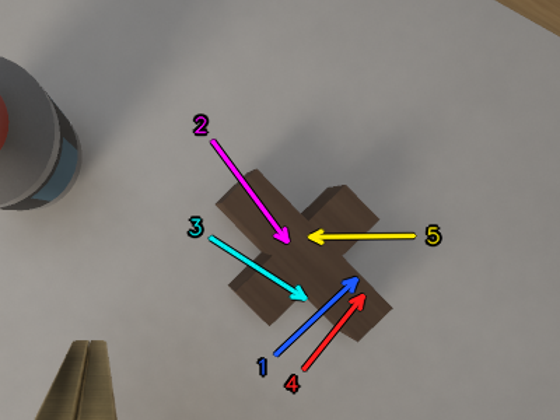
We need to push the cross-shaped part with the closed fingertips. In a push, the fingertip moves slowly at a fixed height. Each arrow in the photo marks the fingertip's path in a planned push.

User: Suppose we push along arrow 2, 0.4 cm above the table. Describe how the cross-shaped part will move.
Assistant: It slides along with almost no turn.
